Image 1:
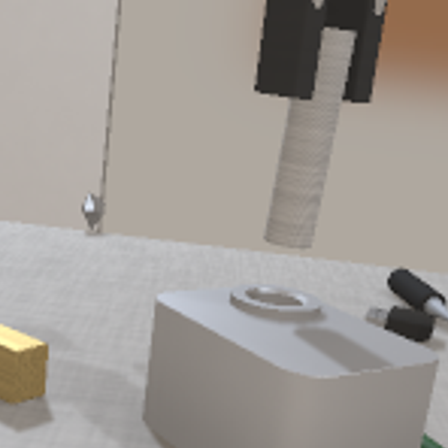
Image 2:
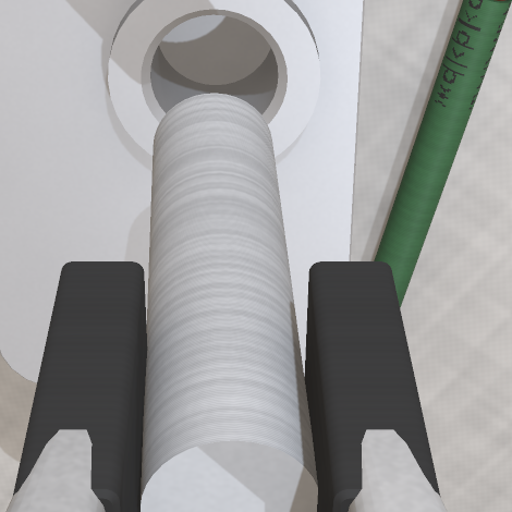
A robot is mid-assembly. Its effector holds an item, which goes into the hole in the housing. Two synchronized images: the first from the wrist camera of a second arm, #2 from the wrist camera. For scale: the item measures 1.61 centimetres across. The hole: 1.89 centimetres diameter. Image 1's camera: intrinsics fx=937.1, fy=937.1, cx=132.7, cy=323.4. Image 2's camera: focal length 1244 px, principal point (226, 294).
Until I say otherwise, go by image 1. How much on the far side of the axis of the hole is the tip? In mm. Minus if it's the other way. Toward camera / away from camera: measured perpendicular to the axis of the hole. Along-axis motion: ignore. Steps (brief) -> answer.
Image 1: tip at (287, 242), hole at (276, 296)
Image 2: tip at (212, 147), hole at (214, 79)
Let g be the gap along the axis, d the offset away from image 1's camera, and s the offset to the right in image 1
s ≈ 1.0 mm
In image 1 it looks 18.4 mm out along the axis: 0.97 g + 0.26 d = 18.4
In image 2 it looks 9.0 mm out along the axis: 0.39 g - 0.71 d + 0.59 s = 9.0
Solving: g = 19.3 mm, d = -1.2 mm
=> -1.2
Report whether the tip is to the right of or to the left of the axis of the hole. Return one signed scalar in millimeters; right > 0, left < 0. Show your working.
Tip at (287, 242), hole at (276, 296)
Gap along the axis ≈ 19.4 mm
Pushed straight in, it lands at (279, 298)
Its miss has a component of 3.0 px right
Scale that way ≈ 2.98 px/mm
Offset = 3.0 / 2.98 = 1.0 mm
=> 1.0
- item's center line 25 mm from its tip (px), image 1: (302, 167)
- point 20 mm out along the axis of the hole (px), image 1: (284, 239)
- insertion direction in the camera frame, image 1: [-0.10, 0.95, 0.30]
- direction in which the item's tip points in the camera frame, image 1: [-0.14, 0.94, 0.31]
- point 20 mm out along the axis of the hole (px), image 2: (213, 139)
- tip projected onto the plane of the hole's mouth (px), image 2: (214, 89)
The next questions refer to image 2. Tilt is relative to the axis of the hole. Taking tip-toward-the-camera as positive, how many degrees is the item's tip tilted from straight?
2 degrees
